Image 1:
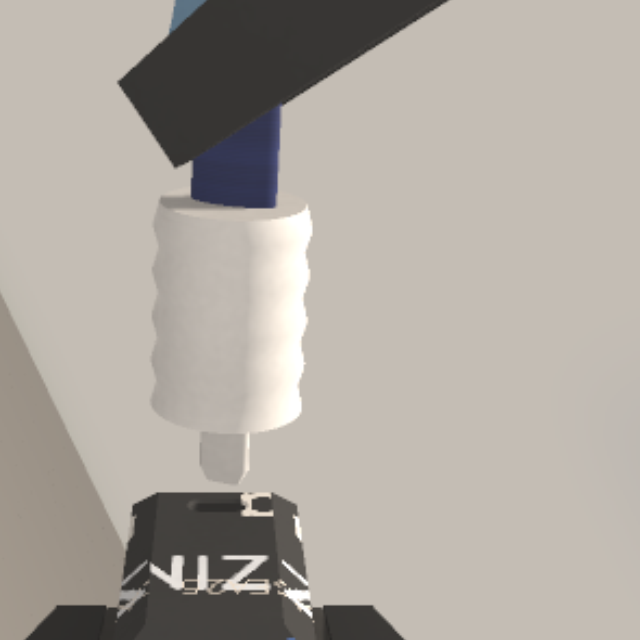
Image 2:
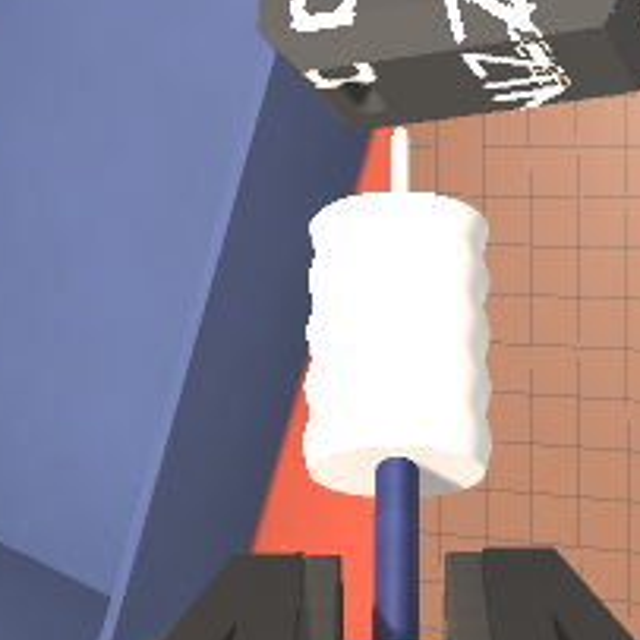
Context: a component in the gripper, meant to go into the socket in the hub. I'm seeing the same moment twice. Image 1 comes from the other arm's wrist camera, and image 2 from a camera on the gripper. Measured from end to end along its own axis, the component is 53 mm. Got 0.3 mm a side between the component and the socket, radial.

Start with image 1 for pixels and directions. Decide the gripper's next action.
Turn the component 21° counterclockwise, as seen from its back end. Move the component 3.0 mm away from the camera. Then guide it straight in.
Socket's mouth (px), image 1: [218, 505]
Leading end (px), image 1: [223, 480]
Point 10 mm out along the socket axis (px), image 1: [218, 392]
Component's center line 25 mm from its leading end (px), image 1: [234, 171]
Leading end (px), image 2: [400, 137]
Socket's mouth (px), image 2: [362, 96]
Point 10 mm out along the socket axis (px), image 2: [357, 233]
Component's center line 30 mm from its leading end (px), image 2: [396, 594]
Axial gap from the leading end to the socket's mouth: 3.7 mm
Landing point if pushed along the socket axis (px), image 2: [402, 87]
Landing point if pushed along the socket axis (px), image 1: [223, 522]
